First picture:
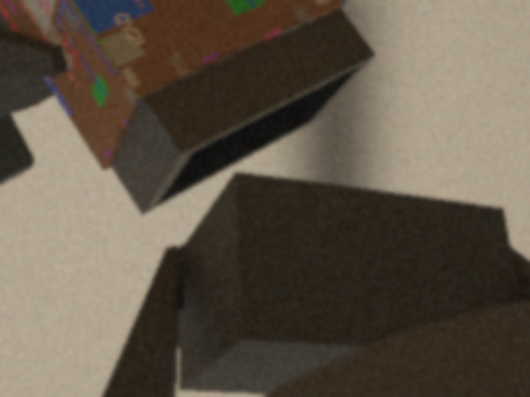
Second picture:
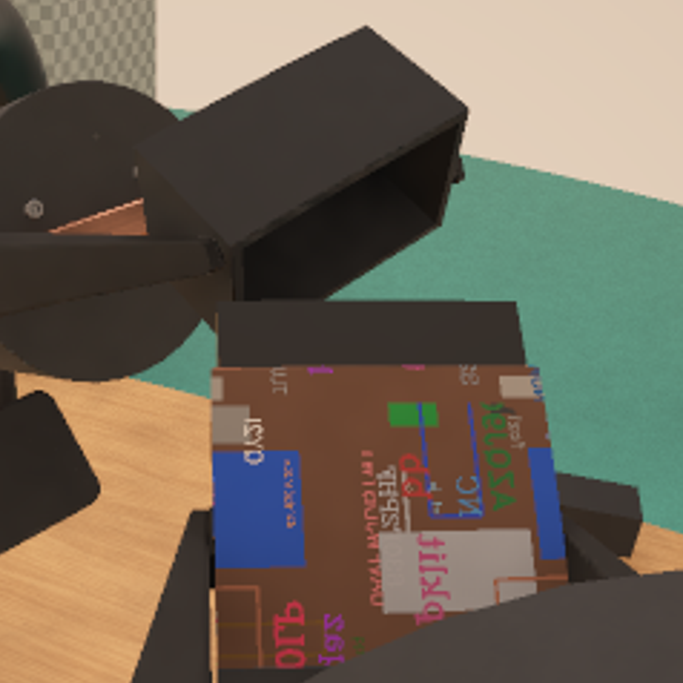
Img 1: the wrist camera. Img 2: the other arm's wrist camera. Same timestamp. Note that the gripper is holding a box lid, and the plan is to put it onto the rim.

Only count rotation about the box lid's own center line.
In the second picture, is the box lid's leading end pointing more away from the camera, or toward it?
toward

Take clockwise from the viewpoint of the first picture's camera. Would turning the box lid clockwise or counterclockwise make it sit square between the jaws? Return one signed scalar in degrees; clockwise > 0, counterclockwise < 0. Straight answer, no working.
-17

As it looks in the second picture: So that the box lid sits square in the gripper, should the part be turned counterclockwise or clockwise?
clockwise

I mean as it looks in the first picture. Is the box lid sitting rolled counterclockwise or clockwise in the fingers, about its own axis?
clockwise
